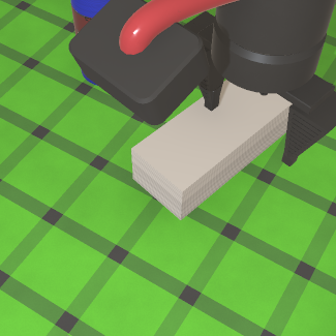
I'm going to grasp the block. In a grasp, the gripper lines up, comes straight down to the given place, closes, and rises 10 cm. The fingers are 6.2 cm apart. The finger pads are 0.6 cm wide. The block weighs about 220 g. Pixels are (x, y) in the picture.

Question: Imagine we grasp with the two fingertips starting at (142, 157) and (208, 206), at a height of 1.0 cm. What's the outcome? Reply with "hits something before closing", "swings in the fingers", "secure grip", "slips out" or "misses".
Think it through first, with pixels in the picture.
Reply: Way in: clear.
The fingers overlap it by 2.5 cm from their tips.
Width at the pads: 4.8 cm
Once gripped, the pads press on it head-on.
Weight: about 220 g
Center of mass: (224, 131), 5.5 cm horizontally from the middle of where it's gripped
The pads can hold that.
Answer: secure grip
